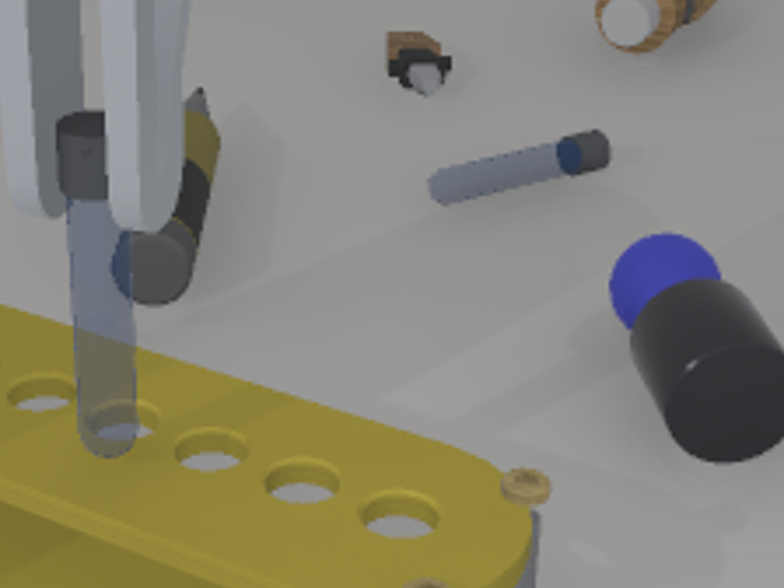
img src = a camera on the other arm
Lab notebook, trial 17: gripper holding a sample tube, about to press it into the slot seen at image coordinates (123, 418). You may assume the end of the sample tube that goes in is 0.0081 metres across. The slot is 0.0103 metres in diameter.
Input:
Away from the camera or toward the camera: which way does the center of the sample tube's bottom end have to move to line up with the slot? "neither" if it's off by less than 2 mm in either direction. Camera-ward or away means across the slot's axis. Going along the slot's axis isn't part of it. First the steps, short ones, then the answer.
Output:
Tip at (109, 453), slot at (123, 418)
Gap along the axis ≈ 2.2 mm
Pushed straight in, it lands at (110, 466)
Its miss has a component of 47.1 px toward the camera
Scale that way ≈ 3.71 px/mm
Offset = 47.1 / 3.71 = 12.7 mm
=> away

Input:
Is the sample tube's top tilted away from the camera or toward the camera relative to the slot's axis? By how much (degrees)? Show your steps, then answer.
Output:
Tip at (109, 453)
30 mm back along its center line: (100, 257)
If it were straight, that would be at (100, 257)
The difference has a component of 0.0 px away from the camera
At about 3.29 px/mm, that's 0.0 / 3.29 = 0.0 mm
Its top leans asin(0.0 / 30) = 0° that way
=> 0°

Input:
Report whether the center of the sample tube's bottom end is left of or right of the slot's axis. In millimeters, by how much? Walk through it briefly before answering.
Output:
Tip at (109, 453), slot at (123, 418)
Gap along the axis ≈ 2.2 mm
Pushed straight in, it lands at (110, 466)
Its miss has a component of 15.7 px left
Scale that way ≈ 7.06 px/mm
Offset = 15.7 / 7.06 = 2.2 mm
=> left, 2.2 mm
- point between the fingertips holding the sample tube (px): (99, 217)
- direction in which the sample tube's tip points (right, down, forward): [-0.01, 0.90, 0.44]
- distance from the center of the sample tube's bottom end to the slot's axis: 12.9 mm
